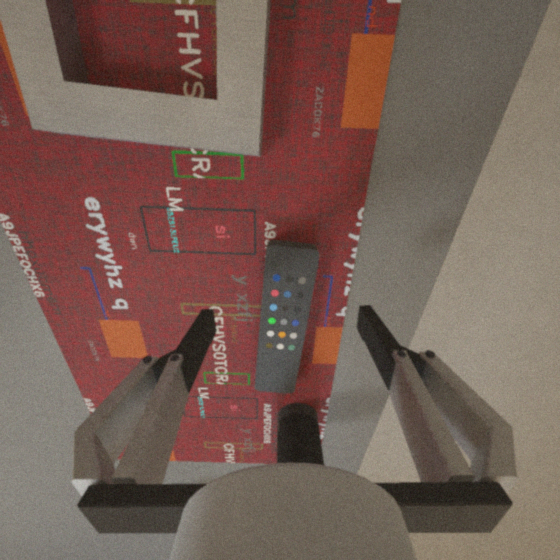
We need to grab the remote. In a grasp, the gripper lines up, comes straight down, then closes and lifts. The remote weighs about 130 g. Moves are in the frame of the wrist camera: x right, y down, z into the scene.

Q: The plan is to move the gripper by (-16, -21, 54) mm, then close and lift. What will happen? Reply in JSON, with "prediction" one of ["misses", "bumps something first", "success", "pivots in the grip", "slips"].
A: {"prediction": "success"}

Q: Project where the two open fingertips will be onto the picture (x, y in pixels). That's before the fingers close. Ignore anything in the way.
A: (213, 289) and (323, 287)

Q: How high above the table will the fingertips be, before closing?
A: 9 mm
